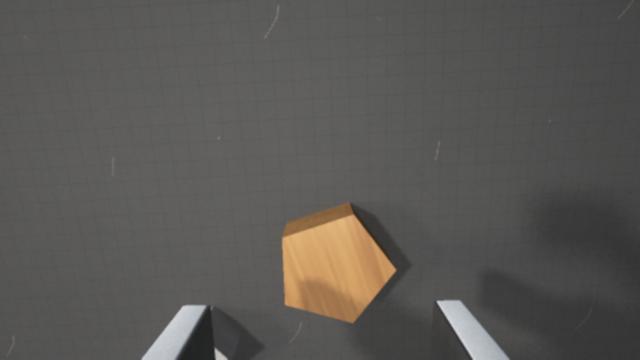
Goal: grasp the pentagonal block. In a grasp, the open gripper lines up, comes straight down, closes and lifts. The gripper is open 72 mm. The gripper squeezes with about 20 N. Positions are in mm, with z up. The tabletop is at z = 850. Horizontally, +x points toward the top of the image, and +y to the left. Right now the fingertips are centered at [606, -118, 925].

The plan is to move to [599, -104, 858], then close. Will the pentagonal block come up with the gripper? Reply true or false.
false

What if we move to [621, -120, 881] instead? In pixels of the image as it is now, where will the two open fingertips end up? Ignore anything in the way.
[248, 237] and [405, 234]

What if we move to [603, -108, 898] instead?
[211, 293] and [384, 290]
